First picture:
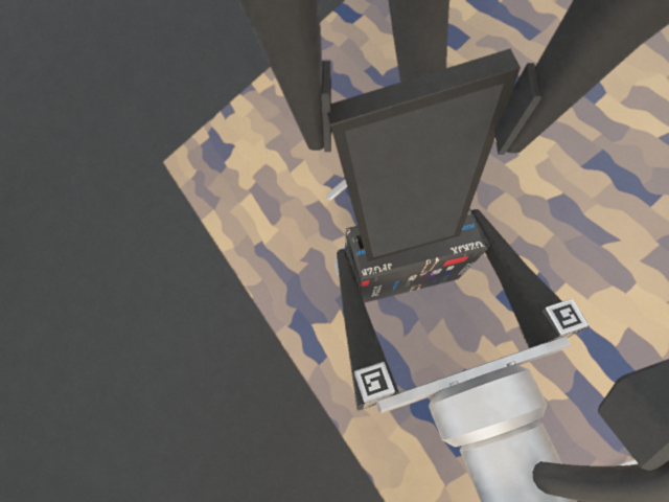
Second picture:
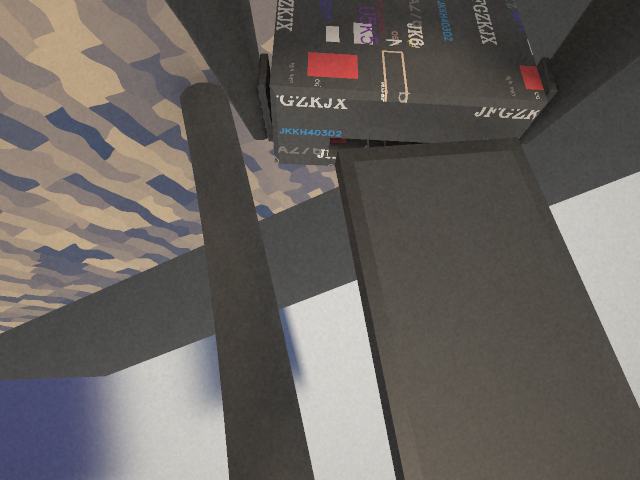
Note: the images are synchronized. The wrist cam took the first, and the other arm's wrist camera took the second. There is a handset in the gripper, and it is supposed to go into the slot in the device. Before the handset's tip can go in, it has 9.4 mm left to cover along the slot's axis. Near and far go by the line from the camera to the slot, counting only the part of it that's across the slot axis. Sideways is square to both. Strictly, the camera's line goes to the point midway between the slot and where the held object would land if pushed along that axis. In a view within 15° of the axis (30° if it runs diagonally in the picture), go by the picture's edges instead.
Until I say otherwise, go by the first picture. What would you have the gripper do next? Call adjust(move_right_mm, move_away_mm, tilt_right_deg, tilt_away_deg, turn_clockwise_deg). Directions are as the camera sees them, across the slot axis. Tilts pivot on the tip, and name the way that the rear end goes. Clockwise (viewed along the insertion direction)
adjust(-7.8, 9.5, 7, 5, -1)

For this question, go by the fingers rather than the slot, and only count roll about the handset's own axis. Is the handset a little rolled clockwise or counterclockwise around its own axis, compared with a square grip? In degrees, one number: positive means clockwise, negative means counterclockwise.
-15
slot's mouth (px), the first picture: (402, 231)
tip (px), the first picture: (411, 243)
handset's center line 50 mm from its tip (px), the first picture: (413, 209)
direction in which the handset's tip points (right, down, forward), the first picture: [0.16, 0.32, 0.93]
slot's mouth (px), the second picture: (413, 151)
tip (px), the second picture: (426, 150)
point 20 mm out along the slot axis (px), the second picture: (419, 199)
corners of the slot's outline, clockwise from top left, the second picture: (330, 138), (502, 147), (489, 164), (327, 156)
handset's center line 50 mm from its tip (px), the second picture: (475, 303)
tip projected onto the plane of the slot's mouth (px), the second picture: (423, 127)
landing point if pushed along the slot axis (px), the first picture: (408, 248)

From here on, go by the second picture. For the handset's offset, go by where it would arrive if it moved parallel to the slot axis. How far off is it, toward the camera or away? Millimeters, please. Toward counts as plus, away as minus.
+11.6 mm

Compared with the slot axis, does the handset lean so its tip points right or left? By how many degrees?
left, 8°

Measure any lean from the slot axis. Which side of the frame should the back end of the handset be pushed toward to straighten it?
Left

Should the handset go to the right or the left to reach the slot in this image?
The left

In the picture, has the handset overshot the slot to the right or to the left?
It has overshot to the right.
